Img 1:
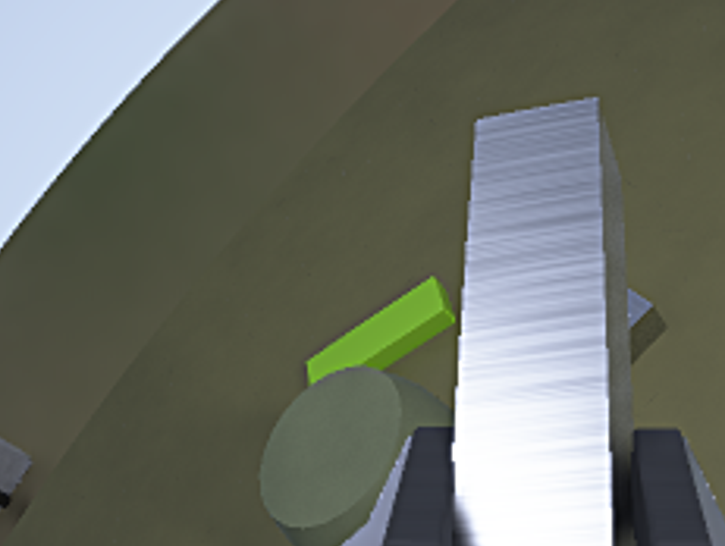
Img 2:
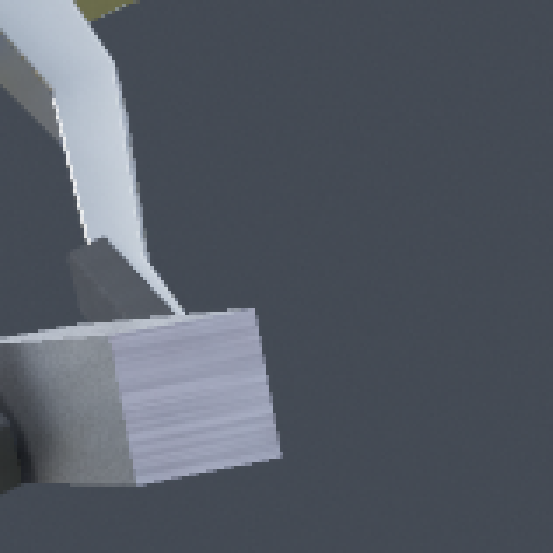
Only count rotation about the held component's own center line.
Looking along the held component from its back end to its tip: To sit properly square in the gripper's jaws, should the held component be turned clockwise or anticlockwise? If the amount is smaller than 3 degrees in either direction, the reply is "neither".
Clockwise
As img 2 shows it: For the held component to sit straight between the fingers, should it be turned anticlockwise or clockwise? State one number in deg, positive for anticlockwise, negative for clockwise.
15
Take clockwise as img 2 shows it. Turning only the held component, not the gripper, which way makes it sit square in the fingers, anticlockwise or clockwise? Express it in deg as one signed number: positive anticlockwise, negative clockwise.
15
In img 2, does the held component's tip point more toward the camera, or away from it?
Toward
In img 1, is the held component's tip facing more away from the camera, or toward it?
Away
